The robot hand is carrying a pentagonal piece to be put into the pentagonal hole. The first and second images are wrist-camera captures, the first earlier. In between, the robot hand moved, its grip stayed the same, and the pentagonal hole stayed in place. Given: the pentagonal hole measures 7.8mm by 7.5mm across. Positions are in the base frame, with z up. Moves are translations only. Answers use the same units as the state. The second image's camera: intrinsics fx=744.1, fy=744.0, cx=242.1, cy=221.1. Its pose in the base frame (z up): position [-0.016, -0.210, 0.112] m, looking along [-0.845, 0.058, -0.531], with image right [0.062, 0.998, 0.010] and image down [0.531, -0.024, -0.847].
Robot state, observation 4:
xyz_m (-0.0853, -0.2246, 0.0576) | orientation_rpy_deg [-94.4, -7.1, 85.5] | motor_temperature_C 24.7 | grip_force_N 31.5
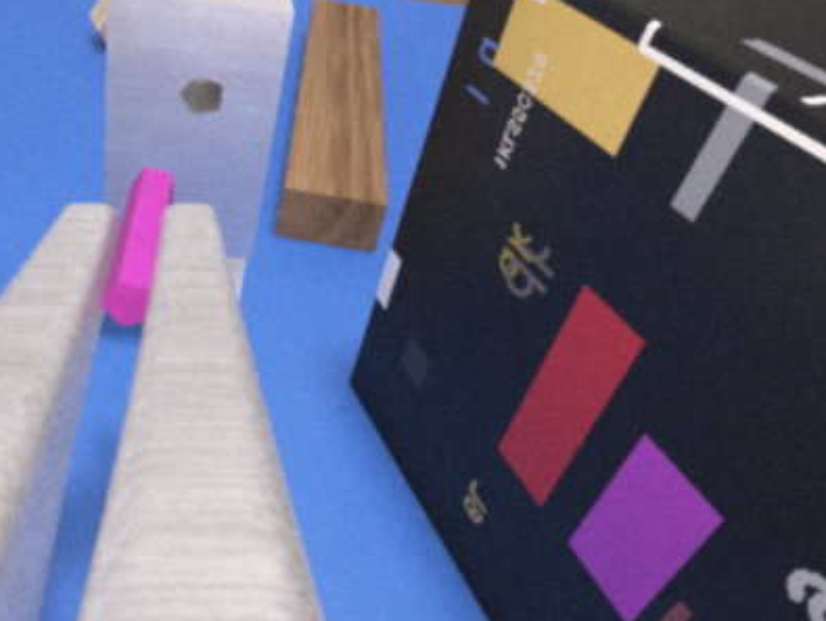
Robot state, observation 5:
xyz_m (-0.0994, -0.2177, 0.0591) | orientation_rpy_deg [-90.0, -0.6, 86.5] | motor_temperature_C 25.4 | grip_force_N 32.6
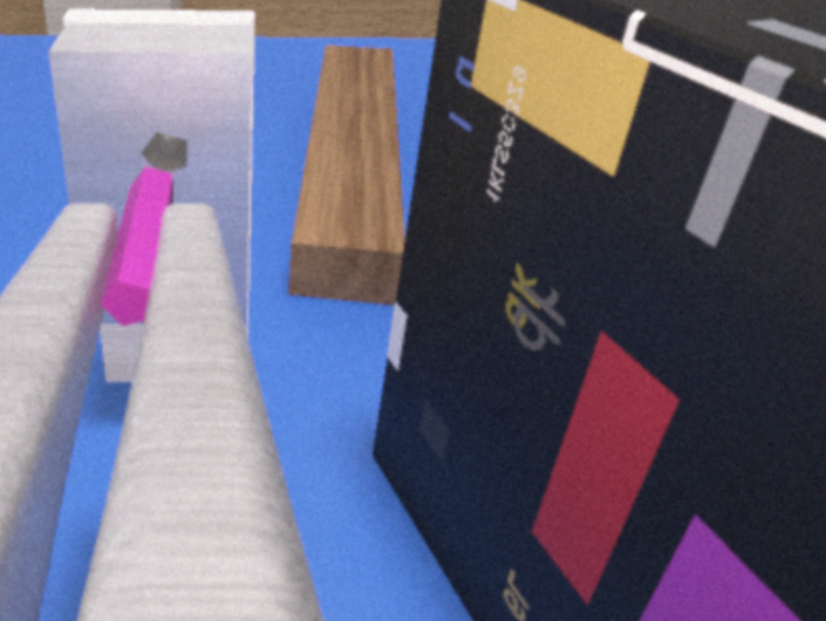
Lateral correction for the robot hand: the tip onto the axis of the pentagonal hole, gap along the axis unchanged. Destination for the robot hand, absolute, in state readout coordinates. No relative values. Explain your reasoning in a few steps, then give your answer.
Now at (-0.0994, -0.2177, 0.0591)
Move by (0.0001, 0.0008, -0.0002)
x: -0.0994 + 0.0001 = -0.0993
y: -0.2177 + 0.0008 = -0.2169
z: 0.0591 - 0.0002 = 0.0589
Answer: (-0.0993, -0.2169, 0.0589)
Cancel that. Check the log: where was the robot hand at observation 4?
(-0.0853, -0.2246, 0.0576)
